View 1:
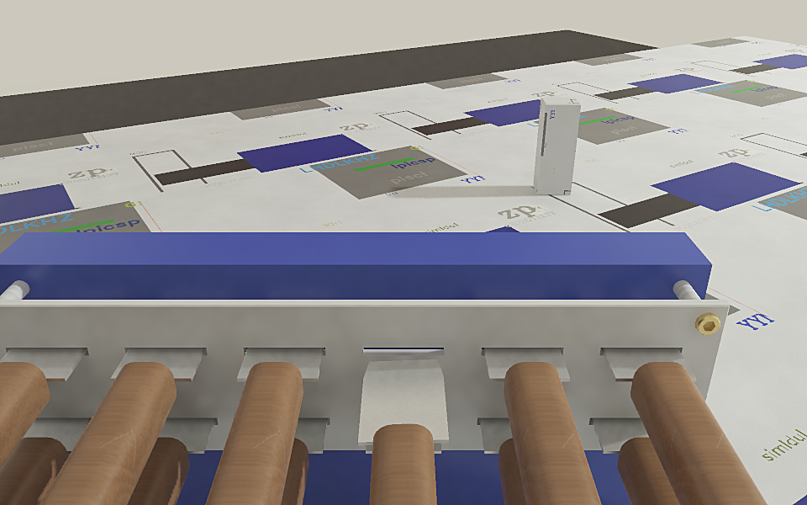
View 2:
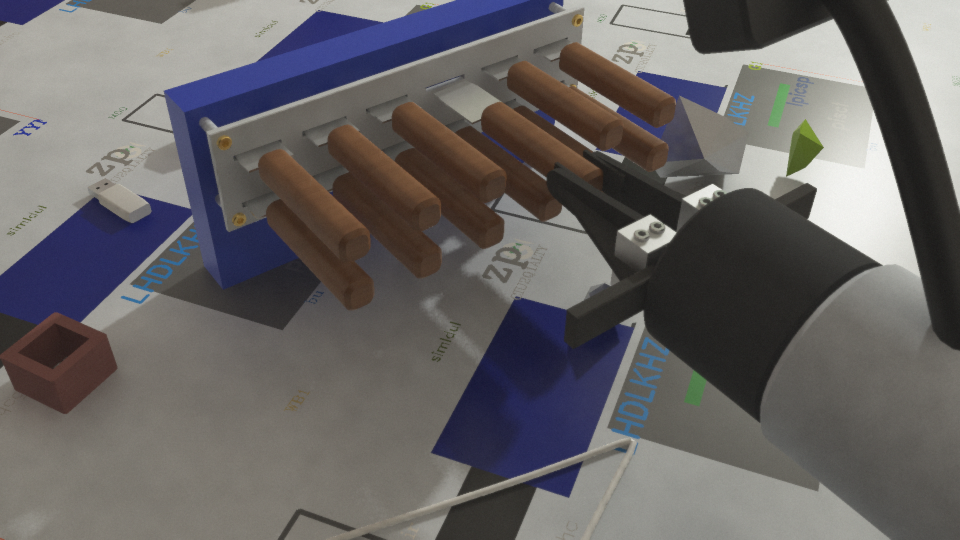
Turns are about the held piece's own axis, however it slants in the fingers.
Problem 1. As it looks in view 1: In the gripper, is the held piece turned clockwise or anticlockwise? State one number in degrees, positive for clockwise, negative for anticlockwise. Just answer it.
-2.3
